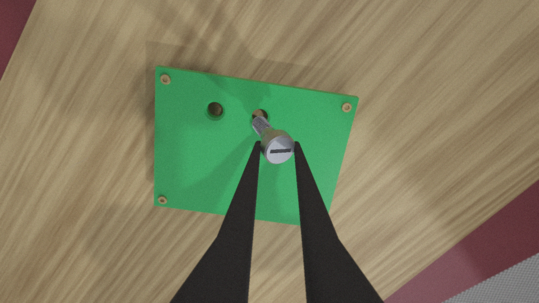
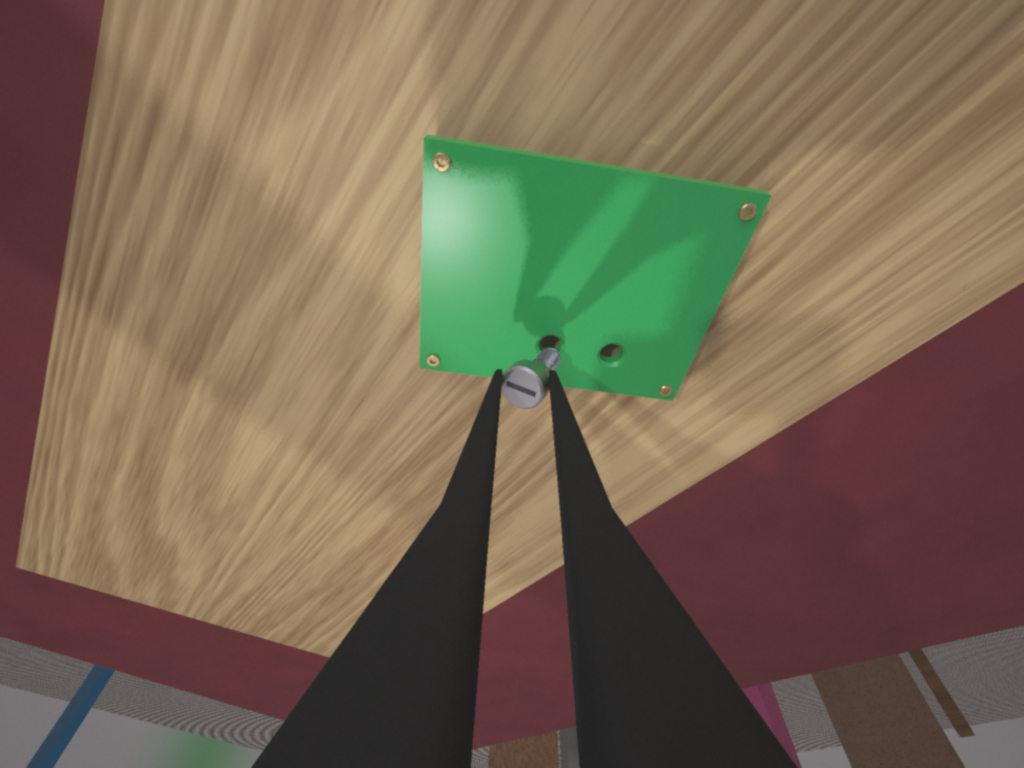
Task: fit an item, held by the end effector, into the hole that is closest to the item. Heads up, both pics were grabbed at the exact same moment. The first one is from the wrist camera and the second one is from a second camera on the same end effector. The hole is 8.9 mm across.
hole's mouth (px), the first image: (259, 117)
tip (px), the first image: (258, 122)
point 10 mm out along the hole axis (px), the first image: (258, 123)
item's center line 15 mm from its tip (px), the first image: (269, 136)
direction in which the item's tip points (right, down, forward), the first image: [-0.38, -0.53, 0.76]
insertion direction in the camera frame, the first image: [0.02, -0.39, 0.92]
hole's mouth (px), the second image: (550, 347)
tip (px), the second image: (551, 357)
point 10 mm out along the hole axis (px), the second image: (551, 362)
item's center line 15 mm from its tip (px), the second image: (536, 373)
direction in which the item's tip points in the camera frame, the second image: [0.41, -0.41, 0.81]
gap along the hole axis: 7.4 mm
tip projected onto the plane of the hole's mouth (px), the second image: (550, 346)
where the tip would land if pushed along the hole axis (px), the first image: (259, 118)
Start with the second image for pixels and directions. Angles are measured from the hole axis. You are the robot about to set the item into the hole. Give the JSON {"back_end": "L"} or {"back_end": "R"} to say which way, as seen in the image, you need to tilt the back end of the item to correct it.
{"back_end": "R"}
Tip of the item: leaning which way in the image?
Right
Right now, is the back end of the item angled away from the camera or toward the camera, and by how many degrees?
Toward the camera, 14 degrees
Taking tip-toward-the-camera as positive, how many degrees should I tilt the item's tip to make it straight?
14 degrees
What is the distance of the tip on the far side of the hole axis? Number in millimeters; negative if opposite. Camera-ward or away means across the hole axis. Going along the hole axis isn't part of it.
-0.4
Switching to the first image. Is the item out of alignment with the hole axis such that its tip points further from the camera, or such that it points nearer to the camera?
nearer
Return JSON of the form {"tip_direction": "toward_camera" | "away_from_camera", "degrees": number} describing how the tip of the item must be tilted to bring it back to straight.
{"tip_direction": "away_from_camera", "degrees": 8}
